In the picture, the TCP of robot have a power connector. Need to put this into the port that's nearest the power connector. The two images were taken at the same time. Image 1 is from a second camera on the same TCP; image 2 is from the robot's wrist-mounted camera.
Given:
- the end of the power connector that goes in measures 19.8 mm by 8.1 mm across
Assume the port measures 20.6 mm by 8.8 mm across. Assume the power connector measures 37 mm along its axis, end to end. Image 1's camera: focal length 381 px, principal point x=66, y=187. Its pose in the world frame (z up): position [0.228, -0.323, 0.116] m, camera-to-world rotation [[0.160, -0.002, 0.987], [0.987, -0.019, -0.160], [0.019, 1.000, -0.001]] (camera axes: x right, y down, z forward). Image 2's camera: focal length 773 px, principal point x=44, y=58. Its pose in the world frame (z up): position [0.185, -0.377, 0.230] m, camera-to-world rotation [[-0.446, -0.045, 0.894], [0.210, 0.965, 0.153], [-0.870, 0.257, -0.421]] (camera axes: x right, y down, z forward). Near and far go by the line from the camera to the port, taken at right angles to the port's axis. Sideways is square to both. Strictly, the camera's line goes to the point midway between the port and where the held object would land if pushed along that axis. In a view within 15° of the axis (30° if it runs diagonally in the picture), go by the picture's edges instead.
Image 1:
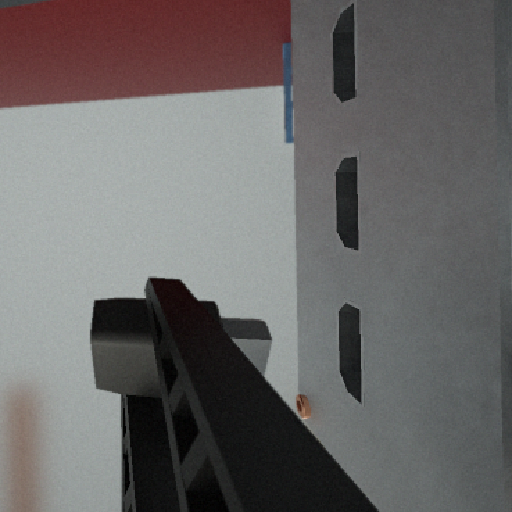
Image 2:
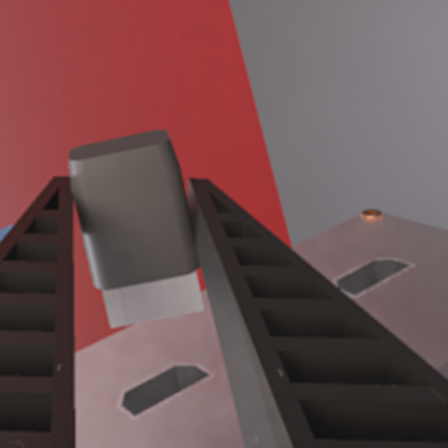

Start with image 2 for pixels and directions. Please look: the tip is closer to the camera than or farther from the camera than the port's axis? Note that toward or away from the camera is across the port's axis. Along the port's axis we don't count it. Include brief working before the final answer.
Image 2: tip at x=155, y=310, port at x=161, y=386
Image 1: tip at x=261, y=354, port at x=349, y=348
Let g be the gap along the axis, d the offset away from image 2's camera, and s the offset to the right in image 2
s ≈ 2.1 mm
In image 2 it looks 14.8 mm out along the axis: 0.84 g + 0.54 d = 14.8
In image 1 it looks 2.1 mm across the axis (down is positive): -0.77 d - 0.63 s = 2.1
Solving: g = 20.5 mm, d = -4.4 mm
=> closer
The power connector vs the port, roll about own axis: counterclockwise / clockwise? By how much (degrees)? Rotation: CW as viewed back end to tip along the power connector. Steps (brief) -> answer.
Across its tip, its midline runs from x=110, y=319 to x=201, y=302
Matched to the port, that would run from x=117, y=329 to x=192, y=293
So it's rolled about 30° clockwise
=> clockwise, 30°
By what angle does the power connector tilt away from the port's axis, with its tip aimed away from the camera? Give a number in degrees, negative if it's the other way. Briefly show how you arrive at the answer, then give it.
Tip at x=155, y=310
30 mm back along its center line: x=125, y=178
If it were straight, that would be at x=128, y=179
The difference has a component of 1.5 px farther from the camera
At about 1.56 px/mm, that's 1.5 / 1.56 = 1.0 mm
Its back end leans asin(1.0 / 30) = 2° that way, so its tip points closer to the camera
=> -2
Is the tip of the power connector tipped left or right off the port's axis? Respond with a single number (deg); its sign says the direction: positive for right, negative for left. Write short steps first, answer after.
Tip at x=155, y=310
30 mm back along its center line: x=125, y=178
If it were straight, that would be at x=128, y=179
The difference has a component of 2.4 px left
At about 4.82 px/mm, that's 2.4 / 4.82 = 0.5 mm
Its back end leans asin(0.5 / 30) = 1° that way, so its tip points right
=> +1
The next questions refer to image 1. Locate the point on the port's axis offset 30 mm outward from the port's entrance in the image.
x=212, y=342
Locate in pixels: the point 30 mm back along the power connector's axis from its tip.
x=126, y=346
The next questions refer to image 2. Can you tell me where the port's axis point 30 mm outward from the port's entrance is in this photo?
x=135, y=263
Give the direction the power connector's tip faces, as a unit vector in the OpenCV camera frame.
[0.23, 0.97, 0.12]
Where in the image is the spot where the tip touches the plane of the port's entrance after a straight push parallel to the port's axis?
x=173, y=396
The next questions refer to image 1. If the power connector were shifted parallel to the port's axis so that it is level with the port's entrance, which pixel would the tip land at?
x=362, y=359
